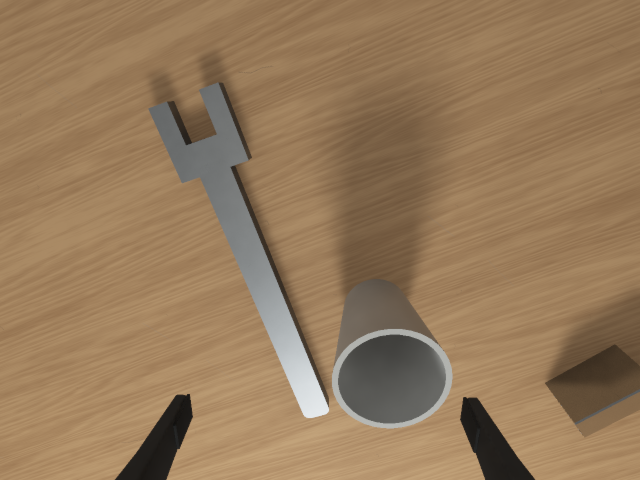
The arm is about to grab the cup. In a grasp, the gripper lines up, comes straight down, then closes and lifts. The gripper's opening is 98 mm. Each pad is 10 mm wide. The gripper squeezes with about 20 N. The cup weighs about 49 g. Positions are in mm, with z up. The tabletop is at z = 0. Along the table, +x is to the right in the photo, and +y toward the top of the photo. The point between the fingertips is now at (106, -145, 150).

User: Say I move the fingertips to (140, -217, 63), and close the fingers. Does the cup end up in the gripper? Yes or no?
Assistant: No

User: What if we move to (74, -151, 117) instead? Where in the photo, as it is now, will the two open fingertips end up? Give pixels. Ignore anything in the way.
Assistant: (145, 361) and (364, 363)

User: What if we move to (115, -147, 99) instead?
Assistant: (243, 333) and (447, 335)

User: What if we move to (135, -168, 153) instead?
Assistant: (272, 459) and (534, 462)

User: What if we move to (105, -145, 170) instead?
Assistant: (170, 448) and (478, 452)

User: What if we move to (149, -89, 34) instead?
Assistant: (316, 185) and (485, 186)

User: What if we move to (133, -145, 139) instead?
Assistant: (269, 384) and (522, 386)

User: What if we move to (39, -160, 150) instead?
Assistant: (18, 434) and (276, 437)

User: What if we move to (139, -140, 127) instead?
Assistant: (288, 355) and (526, 357)
